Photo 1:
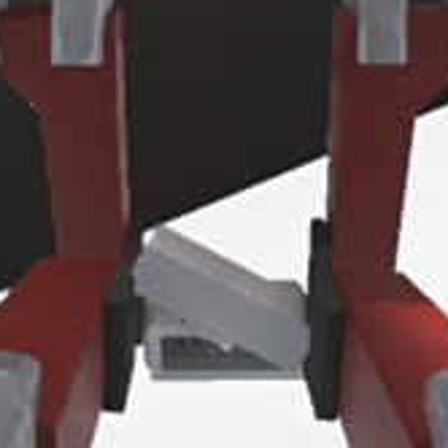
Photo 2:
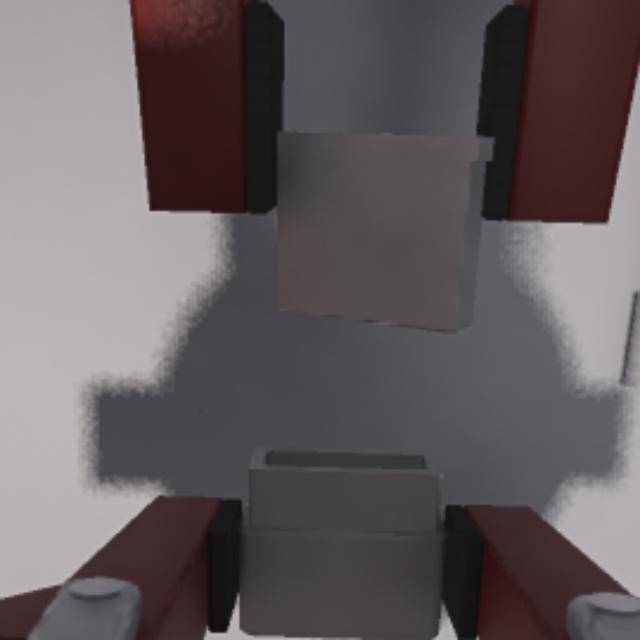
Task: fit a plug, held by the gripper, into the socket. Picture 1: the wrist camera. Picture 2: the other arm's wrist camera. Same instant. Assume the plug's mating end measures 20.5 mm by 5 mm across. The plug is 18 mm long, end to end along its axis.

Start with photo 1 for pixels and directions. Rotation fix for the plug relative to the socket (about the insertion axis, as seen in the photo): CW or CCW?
CCW
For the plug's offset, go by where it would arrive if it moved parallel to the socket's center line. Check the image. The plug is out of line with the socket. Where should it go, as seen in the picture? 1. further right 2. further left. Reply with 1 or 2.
1
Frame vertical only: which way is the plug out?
Toward the top
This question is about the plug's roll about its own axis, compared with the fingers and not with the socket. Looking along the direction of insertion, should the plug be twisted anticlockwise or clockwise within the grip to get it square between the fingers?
anticlockwise
